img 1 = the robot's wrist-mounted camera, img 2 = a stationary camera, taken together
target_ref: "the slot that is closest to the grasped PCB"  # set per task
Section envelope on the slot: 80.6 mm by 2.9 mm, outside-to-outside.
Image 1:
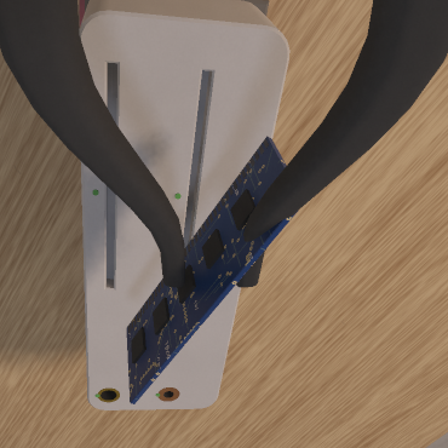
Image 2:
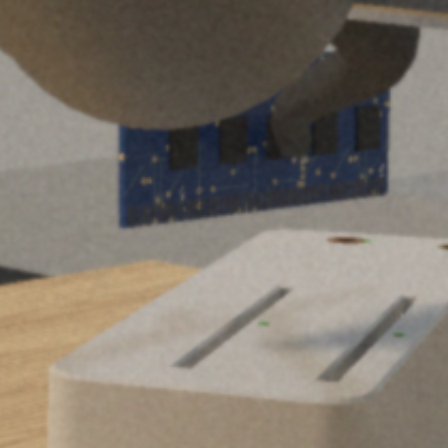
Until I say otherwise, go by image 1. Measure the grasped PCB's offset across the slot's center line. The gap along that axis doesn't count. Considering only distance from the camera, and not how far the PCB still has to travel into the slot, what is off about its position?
It is too far from the camera

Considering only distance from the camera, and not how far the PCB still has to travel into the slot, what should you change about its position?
Move it closer to the camera

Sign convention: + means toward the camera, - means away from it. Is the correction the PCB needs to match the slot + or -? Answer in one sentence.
The correction is +.

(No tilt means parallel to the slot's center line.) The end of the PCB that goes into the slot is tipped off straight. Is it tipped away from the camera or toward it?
toward

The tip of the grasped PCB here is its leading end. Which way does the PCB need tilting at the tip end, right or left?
Right

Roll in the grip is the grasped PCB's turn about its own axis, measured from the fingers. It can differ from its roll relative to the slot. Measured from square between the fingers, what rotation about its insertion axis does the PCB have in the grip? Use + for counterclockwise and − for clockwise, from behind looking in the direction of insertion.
-32°

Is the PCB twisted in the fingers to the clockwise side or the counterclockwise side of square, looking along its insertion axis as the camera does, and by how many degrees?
the clockwise side, 32 degrees

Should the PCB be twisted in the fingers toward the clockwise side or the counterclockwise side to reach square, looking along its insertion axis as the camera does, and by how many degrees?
the counterclockwise side, 32 degrees

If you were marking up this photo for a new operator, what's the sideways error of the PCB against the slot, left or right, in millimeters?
Left, 3.6 mm

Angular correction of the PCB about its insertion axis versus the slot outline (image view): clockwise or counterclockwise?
counterclockwise

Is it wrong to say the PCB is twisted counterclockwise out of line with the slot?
Yes
